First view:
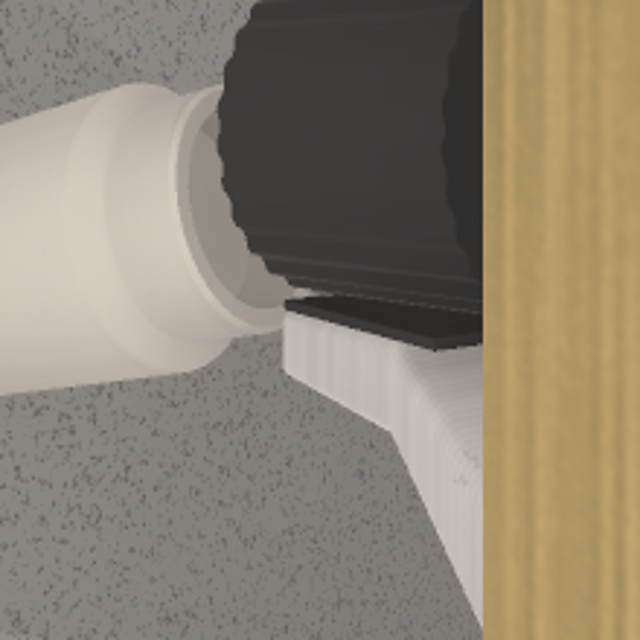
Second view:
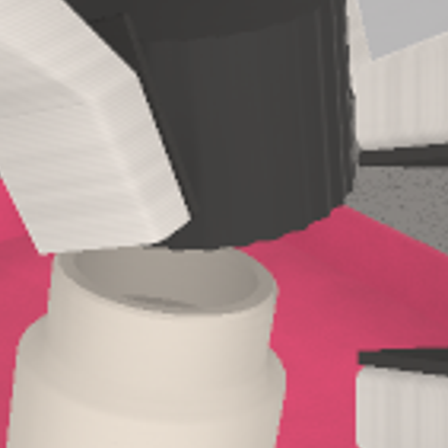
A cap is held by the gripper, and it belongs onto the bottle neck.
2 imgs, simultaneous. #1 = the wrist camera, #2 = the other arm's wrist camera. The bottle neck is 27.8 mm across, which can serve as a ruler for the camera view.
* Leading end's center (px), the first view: [328, 129]
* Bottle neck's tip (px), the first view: [253, 205]
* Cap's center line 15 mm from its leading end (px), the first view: [449, 130]
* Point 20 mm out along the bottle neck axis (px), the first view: [415, 169]
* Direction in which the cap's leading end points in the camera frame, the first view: [-0.73, 0.00, 0.68]
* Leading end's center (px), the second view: [217, 185]
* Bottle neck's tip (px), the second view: [167, 269]
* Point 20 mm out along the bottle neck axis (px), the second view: [190, 113]
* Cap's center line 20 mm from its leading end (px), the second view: [201, 30]
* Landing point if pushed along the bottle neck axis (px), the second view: [205, 260]
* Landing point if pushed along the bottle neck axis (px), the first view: [251, 149]
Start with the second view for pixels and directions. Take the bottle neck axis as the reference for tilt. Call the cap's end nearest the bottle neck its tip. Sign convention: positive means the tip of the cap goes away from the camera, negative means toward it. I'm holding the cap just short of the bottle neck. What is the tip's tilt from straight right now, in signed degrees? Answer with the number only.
7.1
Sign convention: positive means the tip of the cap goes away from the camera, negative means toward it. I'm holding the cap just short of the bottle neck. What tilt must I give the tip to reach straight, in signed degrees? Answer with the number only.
-7.1
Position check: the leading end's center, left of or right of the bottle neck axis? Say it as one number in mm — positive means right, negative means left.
4.5
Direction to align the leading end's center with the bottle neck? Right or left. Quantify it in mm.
Left, 4.5 mm
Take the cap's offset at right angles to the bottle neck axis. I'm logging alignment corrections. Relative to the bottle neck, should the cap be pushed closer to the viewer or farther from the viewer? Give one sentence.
It should be pushed closer to the viewer.
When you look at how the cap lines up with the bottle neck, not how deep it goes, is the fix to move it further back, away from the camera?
No
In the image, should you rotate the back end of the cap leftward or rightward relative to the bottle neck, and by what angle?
Rightward, 13.5°
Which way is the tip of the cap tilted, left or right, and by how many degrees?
Right, 13.5 degrees
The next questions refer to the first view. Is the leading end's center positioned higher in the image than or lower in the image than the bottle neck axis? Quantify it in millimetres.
Higher, 6.1 mm
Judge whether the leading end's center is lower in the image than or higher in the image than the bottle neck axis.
Higher
